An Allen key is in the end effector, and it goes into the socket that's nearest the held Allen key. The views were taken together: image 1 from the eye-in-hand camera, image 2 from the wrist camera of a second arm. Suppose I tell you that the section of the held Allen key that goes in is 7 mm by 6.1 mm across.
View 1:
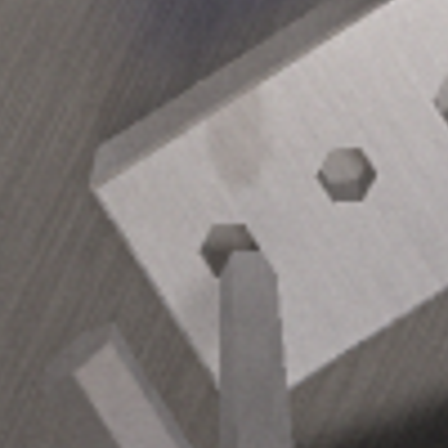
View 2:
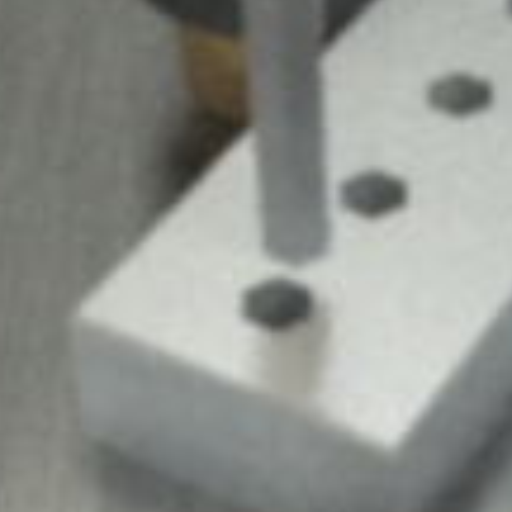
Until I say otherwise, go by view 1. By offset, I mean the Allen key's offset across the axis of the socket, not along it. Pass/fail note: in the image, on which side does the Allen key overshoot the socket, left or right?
Right

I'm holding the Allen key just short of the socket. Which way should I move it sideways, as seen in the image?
Left.

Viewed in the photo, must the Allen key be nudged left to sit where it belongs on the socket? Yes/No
Yes
